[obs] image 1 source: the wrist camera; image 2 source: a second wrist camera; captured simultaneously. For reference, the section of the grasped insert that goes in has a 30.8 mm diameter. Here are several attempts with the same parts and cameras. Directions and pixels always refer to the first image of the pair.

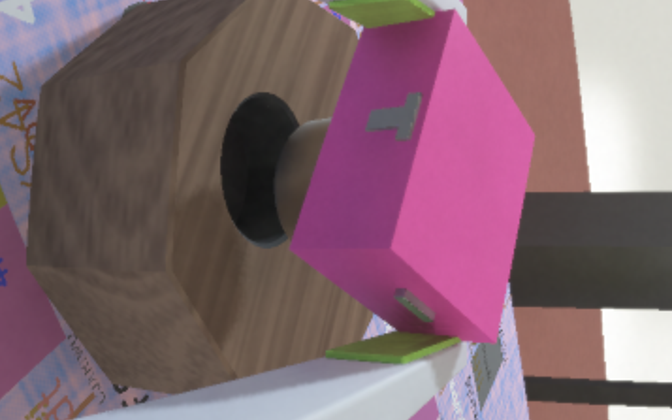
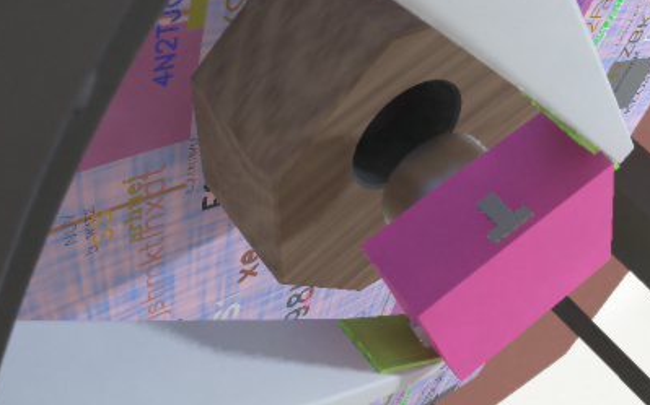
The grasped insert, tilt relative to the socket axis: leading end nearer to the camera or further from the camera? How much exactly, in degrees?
Further, 7 degrees
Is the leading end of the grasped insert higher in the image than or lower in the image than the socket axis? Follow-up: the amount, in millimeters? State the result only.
Lower, 5 mm
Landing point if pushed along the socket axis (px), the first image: (274, 191)
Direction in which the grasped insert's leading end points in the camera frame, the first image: [-0.88, 0.02, 0.47]
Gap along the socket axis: 12 mm

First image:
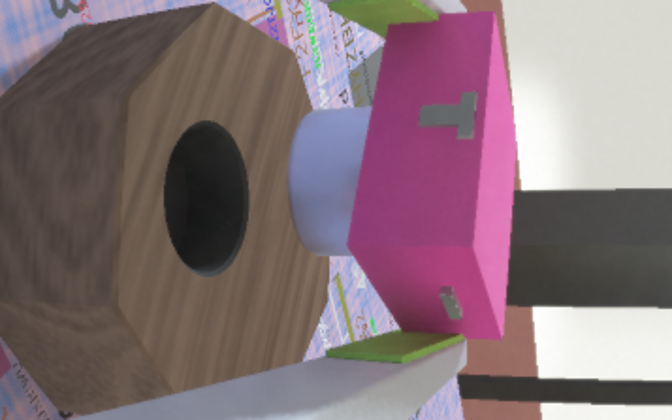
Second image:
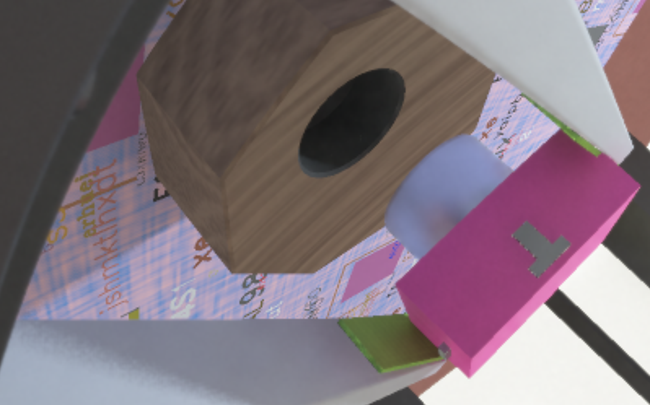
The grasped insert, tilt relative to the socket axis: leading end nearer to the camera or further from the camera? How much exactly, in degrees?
Nearer, 4 degrees
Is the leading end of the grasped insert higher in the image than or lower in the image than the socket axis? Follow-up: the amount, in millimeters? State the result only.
Higher, 3 mm
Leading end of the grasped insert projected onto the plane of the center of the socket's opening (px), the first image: (209, 185)
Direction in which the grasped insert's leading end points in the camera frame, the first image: [-0.98, -0.01, 0.19]
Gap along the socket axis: 26 mm

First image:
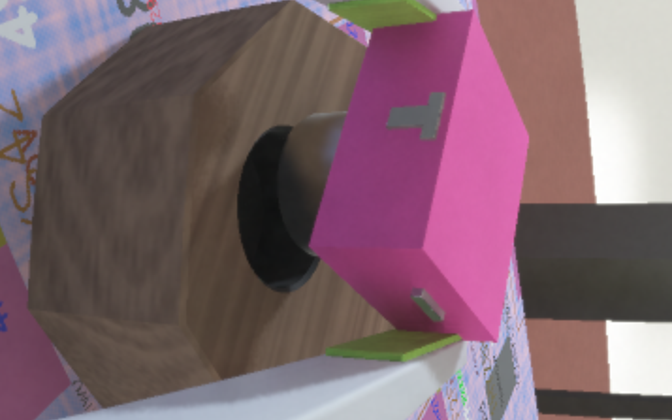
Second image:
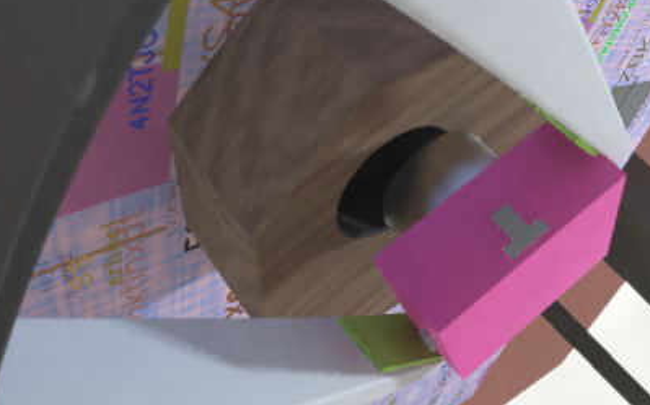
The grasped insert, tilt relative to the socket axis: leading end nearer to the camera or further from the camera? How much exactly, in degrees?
0 degrees
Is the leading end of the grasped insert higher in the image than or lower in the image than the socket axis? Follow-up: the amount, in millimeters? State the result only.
Higher, 5 mm
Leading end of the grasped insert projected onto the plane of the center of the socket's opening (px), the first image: (305, 185)
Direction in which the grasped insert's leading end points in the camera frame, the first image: [-0.93, -0.01, 0.37]
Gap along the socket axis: 3 mm

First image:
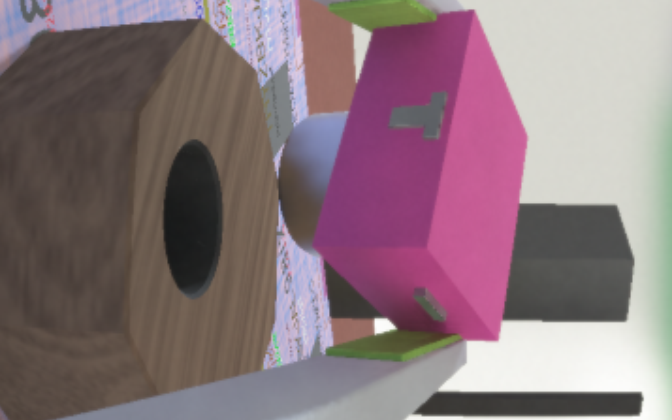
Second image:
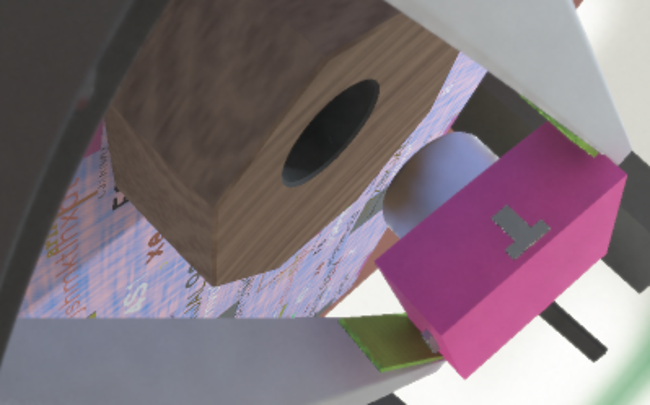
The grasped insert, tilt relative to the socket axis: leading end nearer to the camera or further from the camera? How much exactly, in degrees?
Further, 18 degrees
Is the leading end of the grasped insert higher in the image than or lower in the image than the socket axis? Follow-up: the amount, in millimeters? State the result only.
Higher, 7 mm
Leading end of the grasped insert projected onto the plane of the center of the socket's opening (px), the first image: (199, 186)
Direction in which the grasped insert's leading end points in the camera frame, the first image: [-0.94, 0.00, 0.35]
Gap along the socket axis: 27 mm

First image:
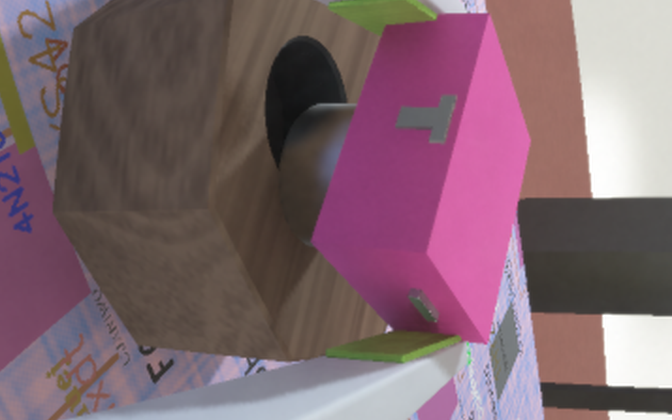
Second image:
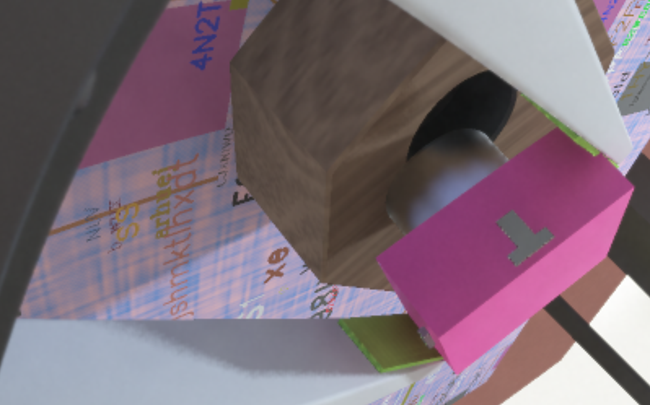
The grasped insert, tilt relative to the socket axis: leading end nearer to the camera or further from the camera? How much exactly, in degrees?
Nearer, 1 degree
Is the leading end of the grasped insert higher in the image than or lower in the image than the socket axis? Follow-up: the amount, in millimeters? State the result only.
Lower, 13 mm
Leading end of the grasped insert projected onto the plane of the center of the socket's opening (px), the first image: (310, 175)
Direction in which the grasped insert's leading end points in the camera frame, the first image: [-0.94, -0.08, 0.33]
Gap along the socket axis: 1 mm
